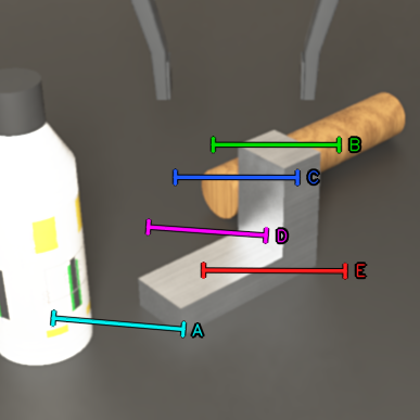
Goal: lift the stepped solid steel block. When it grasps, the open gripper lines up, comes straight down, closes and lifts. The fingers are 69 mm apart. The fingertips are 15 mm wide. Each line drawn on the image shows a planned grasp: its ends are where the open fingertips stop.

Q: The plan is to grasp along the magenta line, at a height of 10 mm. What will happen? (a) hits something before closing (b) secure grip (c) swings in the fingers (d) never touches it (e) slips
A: a
